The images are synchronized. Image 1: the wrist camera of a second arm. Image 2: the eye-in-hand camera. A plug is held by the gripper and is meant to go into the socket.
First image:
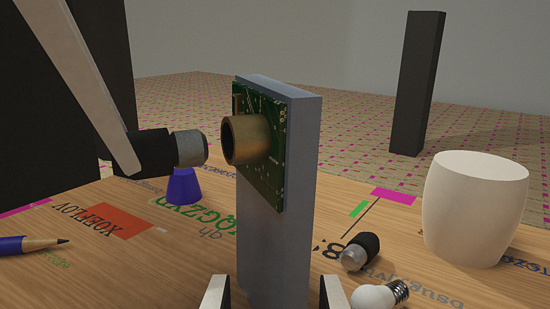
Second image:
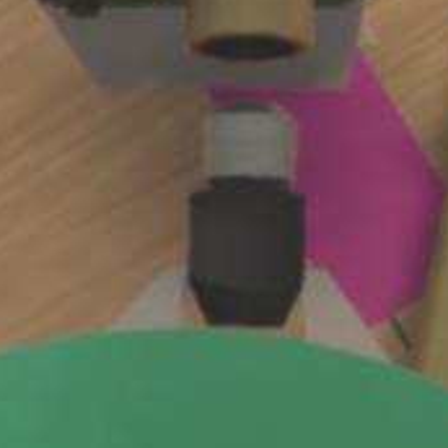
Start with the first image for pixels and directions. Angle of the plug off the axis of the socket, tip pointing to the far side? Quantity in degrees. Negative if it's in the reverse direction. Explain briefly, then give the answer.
If it were straight, the plug would be seen about 77° from end-on
It's seen about 77° from end-on
Its back end leans 77 - 77 = 0°
=> 0
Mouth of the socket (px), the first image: [227, 141]
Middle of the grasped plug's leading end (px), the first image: [205, 146]
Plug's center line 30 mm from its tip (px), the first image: [124, 156]
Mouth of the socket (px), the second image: [249, 48]
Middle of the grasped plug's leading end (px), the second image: [249, 107]
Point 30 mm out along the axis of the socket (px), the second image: [246, 237]
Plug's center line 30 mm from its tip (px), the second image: [245, 298]
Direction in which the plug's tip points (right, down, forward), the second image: [0.02, -1.00, 0.09]
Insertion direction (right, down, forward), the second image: [0.03, -0.99, 0.11]
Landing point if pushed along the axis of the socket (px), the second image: [250, 50]
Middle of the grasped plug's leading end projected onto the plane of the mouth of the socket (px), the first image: [227, 144]
